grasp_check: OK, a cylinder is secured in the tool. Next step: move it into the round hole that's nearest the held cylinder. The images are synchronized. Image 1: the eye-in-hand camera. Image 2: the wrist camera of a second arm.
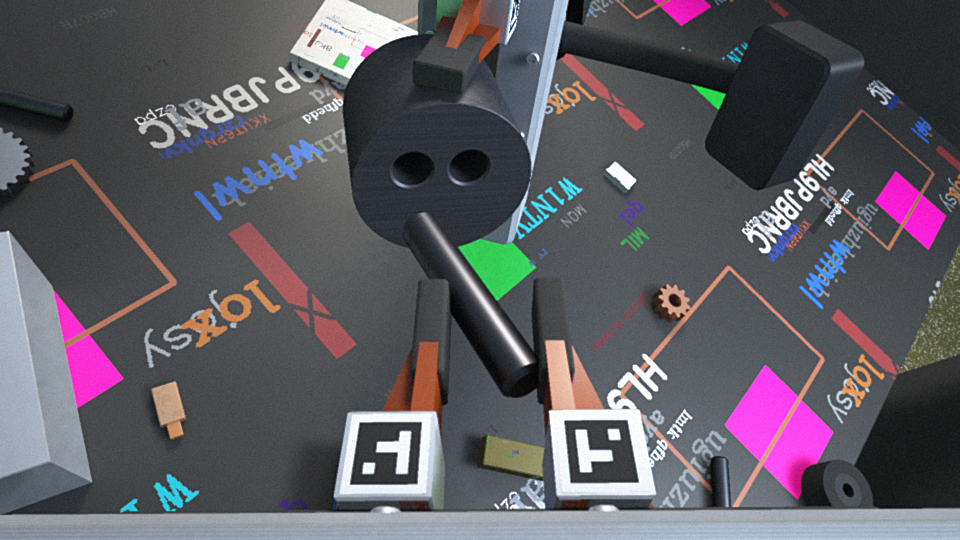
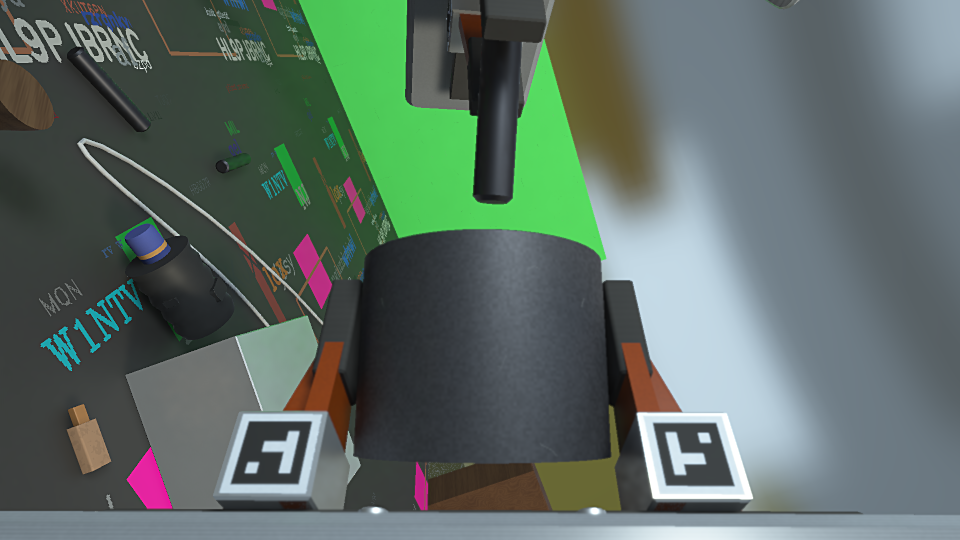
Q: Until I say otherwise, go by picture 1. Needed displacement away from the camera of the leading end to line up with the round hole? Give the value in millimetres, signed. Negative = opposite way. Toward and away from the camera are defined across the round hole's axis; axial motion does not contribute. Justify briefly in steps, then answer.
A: Picture 1: leading end at [418, 226], round hole at [412, 170]
Picture 2: leading end at [492, 202], round hole at [506, 276]
Let g be the gap along the axis, d the offset away from picture 1's camera, and s the offset to the right in picture 1
s ≈ -2.0 mm
In picture 1 it looks 15.7 mm out along the axis: 0.6 g + 0.8 d + 0.01 s = 15.7
In picture 2 it looks 20.8 mm out along the axis: 0.97 g + 0.06 d + 0.24 s = 20.8
Solving: g = 21.7 mm, d = 3.4 mm
Answer: -3.4

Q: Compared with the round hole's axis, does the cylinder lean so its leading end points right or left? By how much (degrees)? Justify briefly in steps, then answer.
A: Leading end at [418, 226]
50 mm back along its center line: [503, 350]
If it were straight, that would be at [451, 370]
The difference has a component of 55.3 px right
At about 4.32 px/mm, that's 55.3 / 4.32 = 12.8 mm
Its tail end leans asin(12.8 / 50) = 15° that way, so its leading end points left
Answer: 15° left
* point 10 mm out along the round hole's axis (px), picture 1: [417, 190]
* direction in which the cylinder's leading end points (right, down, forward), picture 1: [-0.46, -0.63, 0.63]
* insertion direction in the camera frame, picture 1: [-0.22, -0.71, 0.67]
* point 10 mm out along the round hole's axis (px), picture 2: [505, 241]
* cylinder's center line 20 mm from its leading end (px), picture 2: [496, 131]
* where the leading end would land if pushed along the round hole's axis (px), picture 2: [492, 277]
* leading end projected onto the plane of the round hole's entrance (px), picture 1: [407, 180]
